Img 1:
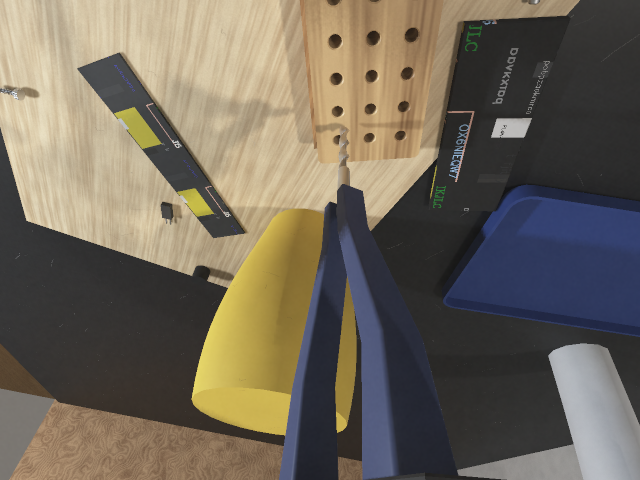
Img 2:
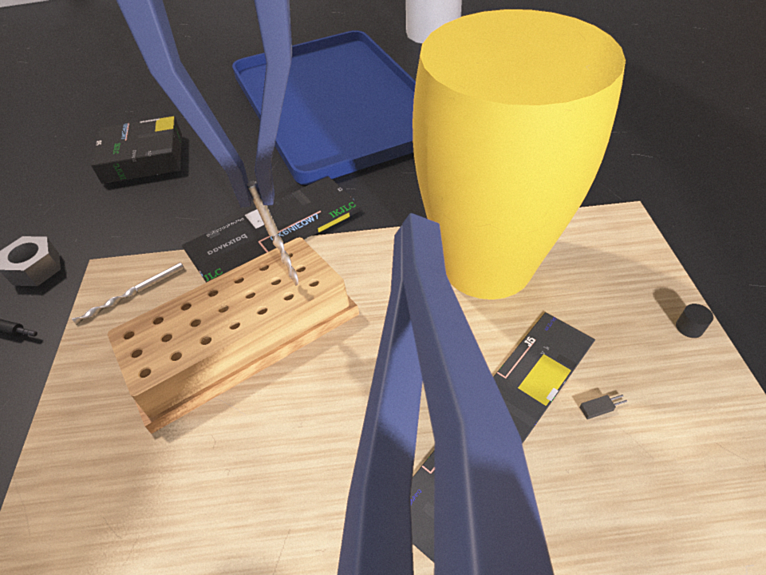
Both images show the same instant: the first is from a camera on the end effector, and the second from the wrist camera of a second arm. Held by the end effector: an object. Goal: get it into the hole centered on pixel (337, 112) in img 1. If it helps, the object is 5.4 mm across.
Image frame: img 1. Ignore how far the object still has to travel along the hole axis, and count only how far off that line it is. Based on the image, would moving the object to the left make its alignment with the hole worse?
No

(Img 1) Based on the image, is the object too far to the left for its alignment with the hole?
No

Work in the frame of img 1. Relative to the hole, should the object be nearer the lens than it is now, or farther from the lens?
Nearer

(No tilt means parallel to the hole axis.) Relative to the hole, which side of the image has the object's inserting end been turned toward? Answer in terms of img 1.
Right

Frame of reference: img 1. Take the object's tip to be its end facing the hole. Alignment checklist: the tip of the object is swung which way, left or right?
right

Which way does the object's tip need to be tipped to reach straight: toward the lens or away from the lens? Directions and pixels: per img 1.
Toward the lens, by 6.0°.
